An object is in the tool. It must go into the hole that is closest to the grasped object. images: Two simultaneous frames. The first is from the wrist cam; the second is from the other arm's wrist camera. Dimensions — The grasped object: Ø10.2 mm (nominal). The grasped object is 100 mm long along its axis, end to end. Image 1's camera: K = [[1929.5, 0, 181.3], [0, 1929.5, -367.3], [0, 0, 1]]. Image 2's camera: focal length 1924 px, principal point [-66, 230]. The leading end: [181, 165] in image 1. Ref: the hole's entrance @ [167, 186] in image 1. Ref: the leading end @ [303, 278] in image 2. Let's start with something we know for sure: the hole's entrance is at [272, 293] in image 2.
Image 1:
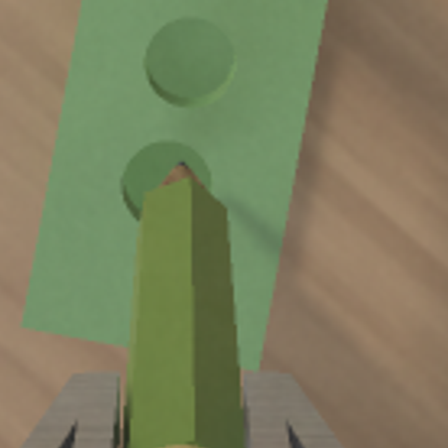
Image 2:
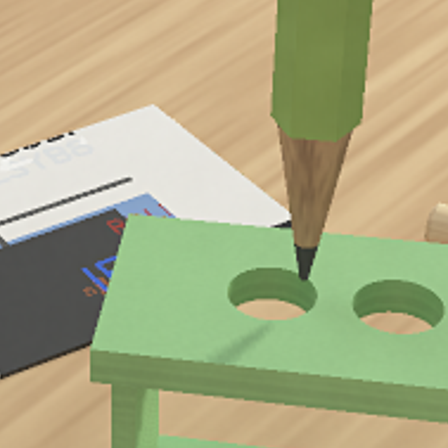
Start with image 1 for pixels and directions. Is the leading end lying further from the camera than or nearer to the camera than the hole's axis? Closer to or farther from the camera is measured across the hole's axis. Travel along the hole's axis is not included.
nearer
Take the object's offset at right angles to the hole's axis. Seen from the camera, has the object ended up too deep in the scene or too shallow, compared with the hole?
Too shallow
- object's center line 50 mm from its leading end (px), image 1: [181, 314]
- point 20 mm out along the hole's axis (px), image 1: [165, 238]
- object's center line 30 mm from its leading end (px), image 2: [320, 62]
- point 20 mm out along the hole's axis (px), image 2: [280, 155]
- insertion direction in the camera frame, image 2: [0.05, 0.82, 0.57]
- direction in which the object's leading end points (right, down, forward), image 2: [0.05, 0.82, 0.57]
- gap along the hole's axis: 3 mm
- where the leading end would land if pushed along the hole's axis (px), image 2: [302, 301]
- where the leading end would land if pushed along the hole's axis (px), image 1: [181, 157]
